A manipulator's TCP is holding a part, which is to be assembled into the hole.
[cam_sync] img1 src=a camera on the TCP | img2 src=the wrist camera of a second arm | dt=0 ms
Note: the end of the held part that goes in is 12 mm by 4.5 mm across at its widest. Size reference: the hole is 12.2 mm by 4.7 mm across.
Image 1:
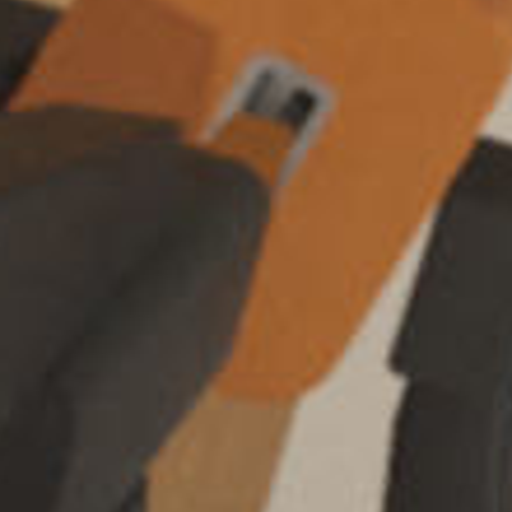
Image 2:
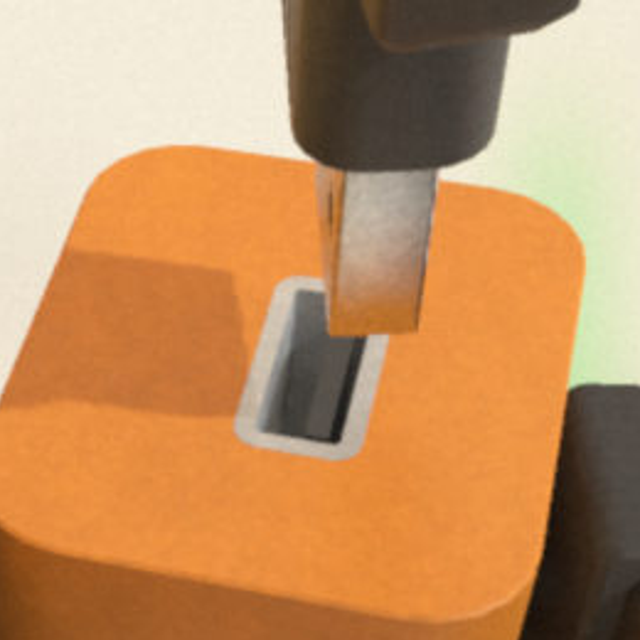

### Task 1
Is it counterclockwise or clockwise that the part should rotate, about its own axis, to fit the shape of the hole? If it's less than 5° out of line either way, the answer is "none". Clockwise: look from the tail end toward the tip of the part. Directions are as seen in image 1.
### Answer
clockwise

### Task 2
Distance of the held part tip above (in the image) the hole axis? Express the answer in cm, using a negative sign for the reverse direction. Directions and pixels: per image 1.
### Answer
-0.1

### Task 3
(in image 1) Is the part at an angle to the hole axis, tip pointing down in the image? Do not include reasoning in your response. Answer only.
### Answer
no

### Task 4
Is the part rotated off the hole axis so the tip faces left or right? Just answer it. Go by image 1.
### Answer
right

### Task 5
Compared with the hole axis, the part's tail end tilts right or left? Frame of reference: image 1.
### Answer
left

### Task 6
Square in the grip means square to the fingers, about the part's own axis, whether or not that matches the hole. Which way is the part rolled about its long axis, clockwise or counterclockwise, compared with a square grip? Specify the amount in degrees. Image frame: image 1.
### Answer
9.1° clockwise

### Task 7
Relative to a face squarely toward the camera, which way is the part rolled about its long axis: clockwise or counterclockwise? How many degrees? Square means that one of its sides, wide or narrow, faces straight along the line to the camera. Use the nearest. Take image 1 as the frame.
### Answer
24.6° counterclockwise
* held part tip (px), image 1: x=244, y=195
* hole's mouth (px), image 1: x=250, y=152
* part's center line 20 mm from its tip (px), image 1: x=142, y=309
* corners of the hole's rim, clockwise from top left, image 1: x=264, y=66, x=321, y=98, x=237, y=237, x=180, y=206
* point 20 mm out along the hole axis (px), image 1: x=176, y=234
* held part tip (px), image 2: x=364, y=254
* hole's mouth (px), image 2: x=317, y=364
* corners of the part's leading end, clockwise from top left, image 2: x=314, y=178, x=399, y=174, x=418, y=337, x=327, y=340
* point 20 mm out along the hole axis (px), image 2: x=358, y=49
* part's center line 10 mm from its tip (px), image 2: x=380, y=100
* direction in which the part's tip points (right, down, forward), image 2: [0.09, 0.56, 0.82]
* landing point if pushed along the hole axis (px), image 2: x=347, y=370
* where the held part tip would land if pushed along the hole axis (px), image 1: x=270, y=164
